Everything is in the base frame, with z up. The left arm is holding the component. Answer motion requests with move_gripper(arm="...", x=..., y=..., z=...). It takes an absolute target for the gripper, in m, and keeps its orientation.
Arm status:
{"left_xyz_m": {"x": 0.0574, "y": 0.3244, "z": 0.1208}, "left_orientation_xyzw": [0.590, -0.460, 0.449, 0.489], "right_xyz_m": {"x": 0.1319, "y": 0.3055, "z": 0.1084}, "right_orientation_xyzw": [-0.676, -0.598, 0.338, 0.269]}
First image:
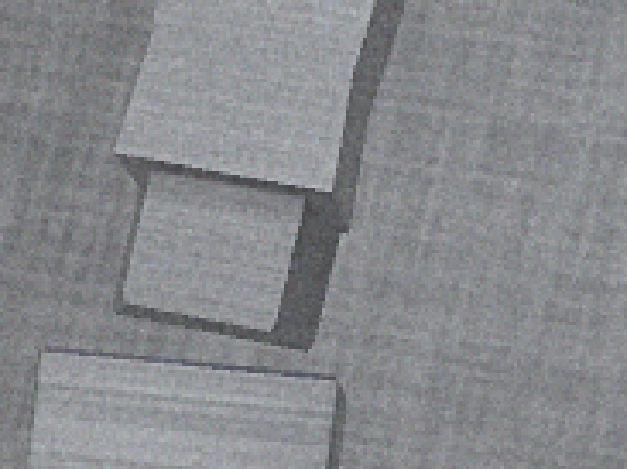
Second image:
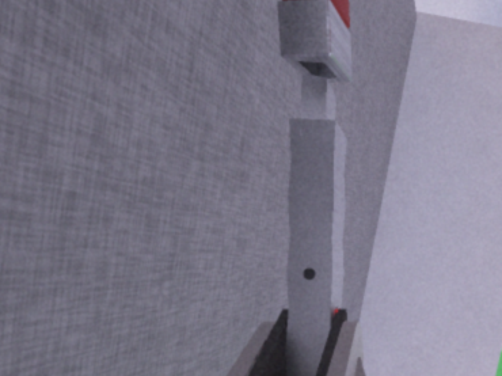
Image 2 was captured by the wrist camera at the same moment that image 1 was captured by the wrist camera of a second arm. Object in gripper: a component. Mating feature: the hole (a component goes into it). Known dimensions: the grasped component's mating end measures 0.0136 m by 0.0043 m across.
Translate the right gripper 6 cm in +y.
move_gripper(arm="right", x=0.1319, y=0.3655, z=0.1084)
